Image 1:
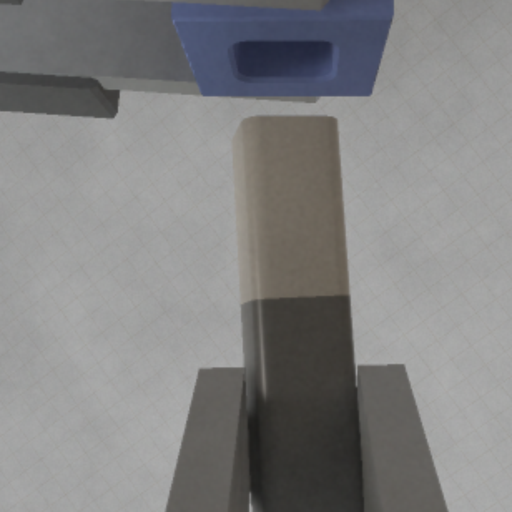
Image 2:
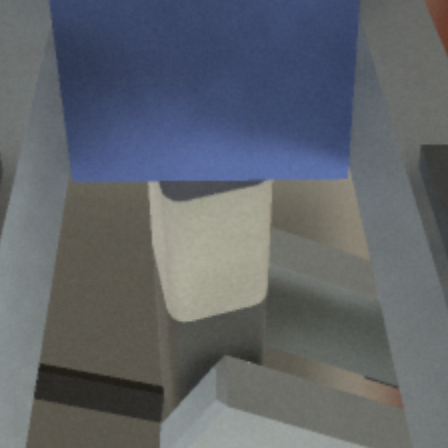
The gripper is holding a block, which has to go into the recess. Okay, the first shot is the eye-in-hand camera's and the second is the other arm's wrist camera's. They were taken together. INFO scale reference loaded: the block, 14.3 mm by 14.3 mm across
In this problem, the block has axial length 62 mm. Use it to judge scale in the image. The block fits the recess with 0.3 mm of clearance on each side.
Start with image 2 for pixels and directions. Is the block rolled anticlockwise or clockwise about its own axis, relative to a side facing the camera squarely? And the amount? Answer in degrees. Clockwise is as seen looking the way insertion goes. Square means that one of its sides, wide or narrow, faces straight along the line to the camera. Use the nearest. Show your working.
Across its leading end, its midline runs from [152, 155] to [260, 132]
Square to the camera, that would run from [150, 143] to [263, 144]
So it's rolled about 15° clockwise
Answer: clockwise, 15°

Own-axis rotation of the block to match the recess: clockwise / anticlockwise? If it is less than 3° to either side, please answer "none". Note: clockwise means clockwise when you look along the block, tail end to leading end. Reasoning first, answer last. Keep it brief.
Across its leading end, its midline runs from [152, 155] to [260, 132]
Matched to the recess, that would run from [150, 143] to [263, 143]
So it's rolled about 14° clockwise
Answer: anticlockwise

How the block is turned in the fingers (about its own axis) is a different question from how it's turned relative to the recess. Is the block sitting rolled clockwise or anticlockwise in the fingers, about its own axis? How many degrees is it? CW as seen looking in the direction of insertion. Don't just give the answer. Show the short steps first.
Across its leading end, its midline runs from [152, 155] to [260, 132]
Square in the fingers, that would run from [150, 143] to [263, 143]
So it's rolled about 14° clockwise
Answer: clockwise, 14°

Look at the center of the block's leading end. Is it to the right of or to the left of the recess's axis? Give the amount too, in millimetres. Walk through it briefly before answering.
Leading end at [206, 143], recess at [206, 81]
Gap along the axis ≈ 10.5 mm
Pushed straight in, it lands at [204, 81]
Its miss has a component of 1.2 px to the left
Scale that way ≈ 8.17 px/mm
Offset = 1.2 / 8.17 = 0.1 mm
Answer: left, 0.1 mm

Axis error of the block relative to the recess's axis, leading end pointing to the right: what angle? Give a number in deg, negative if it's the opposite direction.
1

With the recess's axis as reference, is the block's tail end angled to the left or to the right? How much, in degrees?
left, 1°

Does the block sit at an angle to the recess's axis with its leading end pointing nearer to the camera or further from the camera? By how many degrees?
nearer, 4°

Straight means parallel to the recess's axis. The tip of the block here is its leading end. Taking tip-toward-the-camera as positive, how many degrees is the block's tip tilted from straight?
4 degrees
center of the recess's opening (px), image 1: [283, 63]
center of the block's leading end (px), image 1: [282, 130]
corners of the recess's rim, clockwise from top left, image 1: [230, 43], [335, 42], [331, 81], [239, 81]
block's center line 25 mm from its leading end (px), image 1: [293, 295]
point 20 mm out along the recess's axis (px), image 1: [282, 191]
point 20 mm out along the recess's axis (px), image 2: [209, 195]
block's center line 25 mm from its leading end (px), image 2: [208, 260]
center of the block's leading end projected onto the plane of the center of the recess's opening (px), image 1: [283, 63]
